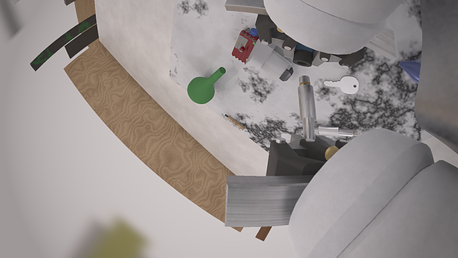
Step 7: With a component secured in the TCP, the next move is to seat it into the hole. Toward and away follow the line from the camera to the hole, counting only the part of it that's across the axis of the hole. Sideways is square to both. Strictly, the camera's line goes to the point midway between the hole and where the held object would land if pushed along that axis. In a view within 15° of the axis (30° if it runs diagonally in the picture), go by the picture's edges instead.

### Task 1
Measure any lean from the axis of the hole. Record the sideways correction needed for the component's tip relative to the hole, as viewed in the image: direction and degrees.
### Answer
Right, 16°
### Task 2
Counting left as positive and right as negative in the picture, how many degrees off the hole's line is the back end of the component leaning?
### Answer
-16°
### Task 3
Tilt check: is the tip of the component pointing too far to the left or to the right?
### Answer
left
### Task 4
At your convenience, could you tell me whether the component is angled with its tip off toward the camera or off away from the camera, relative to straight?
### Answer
Away
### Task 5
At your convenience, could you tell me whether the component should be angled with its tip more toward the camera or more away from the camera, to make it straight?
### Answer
Toward
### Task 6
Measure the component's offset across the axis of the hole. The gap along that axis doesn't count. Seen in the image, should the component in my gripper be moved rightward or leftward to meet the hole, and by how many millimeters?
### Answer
Leftward, 3 mm
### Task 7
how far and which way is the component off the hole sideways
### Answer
3 mm right
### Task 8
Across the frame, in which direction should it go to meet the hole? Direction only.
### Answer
left
